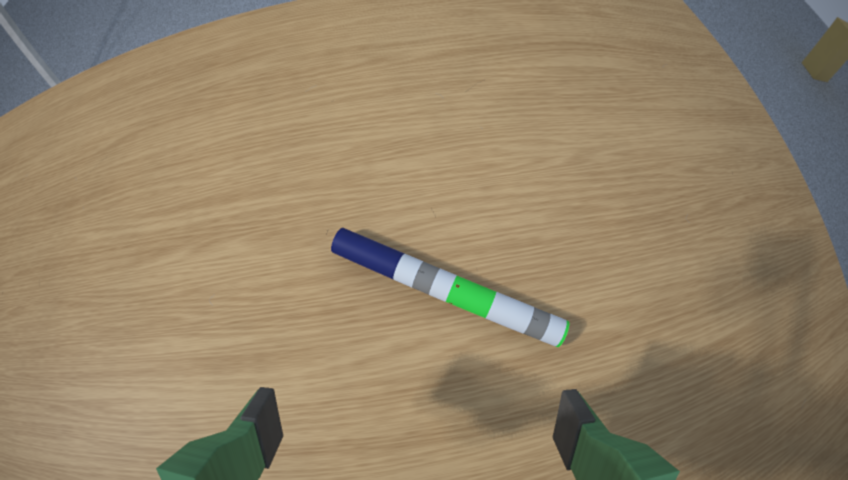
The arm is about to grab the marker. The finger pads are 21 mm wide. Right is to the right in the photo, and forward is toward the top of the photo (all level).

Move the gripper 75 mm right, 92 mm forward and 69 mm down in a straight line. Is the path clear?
No
